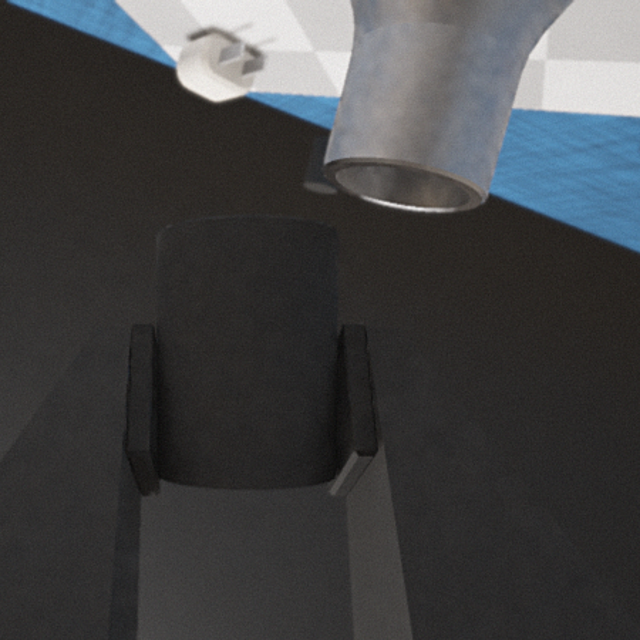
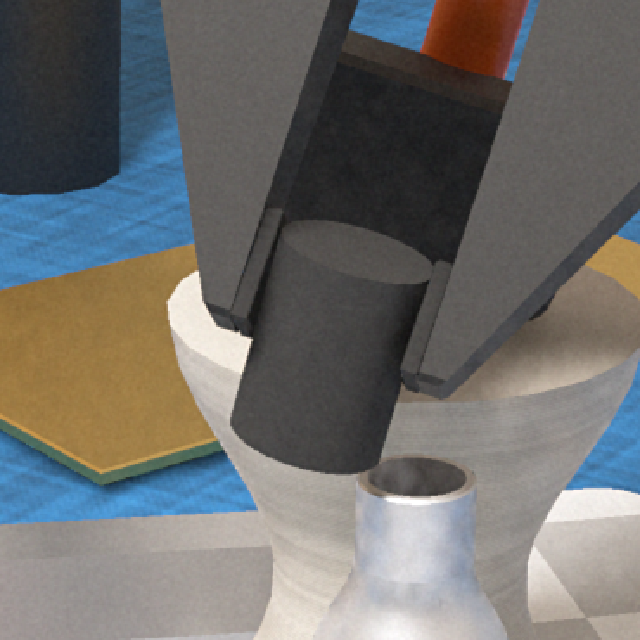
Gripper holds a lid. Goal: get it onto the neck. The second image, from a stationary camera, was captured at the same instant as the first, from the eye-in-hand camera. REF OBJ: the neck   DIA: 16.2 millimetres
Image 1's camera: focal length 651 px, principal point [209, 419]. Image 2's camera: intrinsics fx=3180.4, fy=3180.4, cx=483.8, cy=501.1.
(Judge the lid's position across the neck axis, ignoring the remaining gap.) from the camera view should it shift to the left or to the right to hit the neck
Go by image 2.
to the right

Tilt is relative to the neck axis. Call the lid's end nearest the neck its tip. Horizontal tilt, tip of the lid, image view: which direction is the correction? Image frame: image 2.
Right

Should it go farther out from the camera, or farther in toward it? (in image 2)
Farther out from the camera, 4.8 mm.

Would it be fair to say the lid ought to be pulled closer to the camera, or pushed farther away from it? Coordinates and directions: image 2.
pushed

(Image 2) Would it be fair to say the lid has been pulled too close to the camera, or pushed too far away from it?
pulled
